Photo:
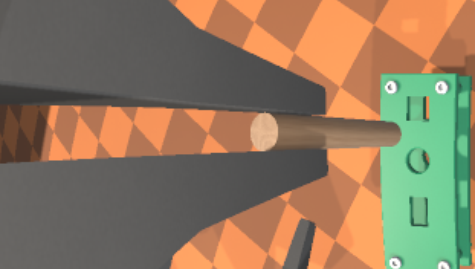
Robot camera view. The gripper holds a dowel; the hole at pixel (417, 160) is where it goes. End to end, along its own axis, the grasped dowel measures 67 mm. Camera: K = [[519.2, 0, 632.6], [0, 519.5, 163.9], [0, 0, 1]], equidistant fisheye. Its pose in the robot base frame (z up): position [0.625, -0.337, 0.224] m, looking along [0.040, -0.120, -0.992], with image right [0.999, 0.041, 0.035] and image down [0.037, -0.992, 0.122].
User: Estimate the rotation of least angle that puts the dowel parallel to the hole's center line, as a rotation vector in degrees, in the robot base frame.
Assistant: [4, 1, 0]
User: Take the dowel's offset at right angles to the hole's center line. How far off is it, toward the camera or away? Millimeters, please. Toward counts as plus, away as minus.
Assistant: +5 mm
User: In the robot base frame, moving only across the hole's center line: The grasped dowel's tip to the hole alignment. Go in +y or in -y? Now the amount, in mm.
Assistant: -y, 12 mm
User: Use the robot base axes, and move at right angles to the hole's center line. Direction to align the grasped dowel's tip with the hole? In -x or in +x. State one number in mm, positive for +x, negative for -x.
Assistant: -2
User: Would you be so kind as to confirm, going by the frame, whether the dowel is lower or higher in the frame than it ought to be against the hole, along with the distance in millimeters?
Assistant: Higher, 12 mm
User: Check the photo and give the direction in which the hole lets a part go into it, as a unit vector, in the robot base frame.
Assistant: [0.00, 0.00, -1.00]
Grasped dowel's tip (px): [390, 134]
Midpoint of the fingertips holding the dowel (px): [319, 132]
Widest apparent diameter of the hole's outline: 25 px
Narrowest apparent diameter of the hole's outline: 22 px
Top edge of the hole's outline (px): [414, 148]
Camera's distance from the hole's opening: 20.7 cm
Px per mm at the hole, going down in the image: 2.6
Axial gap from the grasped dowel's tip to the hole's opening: 31 mm
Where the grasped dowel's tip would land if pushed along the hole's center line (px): [422, 128]
